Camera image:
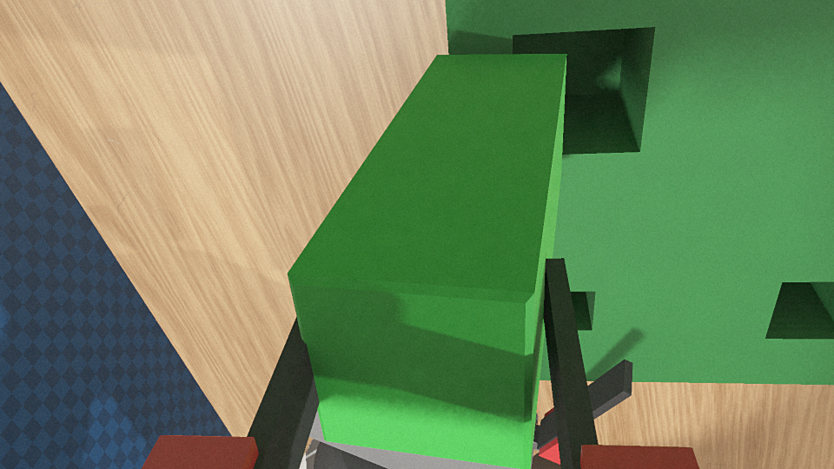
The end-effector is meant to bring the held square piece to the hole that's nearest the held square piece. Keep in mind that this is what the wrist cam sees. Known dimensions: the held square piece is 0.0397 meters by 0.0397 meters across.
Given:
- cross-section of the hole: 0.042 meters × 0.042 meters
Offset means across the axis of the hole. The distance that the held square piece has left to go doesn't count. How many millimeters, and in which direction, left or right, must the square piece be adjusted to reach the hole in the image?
25.0 mm, right
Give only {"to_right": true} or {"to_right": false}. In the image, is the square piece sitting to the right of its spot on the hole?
{"to_right": false}
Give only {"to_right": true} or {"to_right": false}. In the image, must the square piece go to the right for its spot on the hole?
{"to_right": true}
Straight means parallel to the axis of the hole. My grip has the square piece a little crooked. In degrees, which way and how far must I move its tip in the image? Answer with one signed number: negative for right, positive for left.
7°
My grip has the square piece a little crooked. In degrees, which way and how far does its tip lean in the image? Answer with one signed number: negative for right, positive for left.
-7°
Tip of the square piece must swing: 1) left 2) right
1
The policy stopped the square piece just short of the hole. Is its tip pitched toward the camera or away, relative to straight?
Its tip is pitched away from the camera.
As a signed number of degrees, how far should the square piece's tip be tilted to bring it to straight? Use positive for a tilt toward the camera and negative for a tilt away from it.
+5°
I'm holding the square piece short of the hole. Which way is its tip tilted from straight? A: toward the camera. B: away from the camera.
B
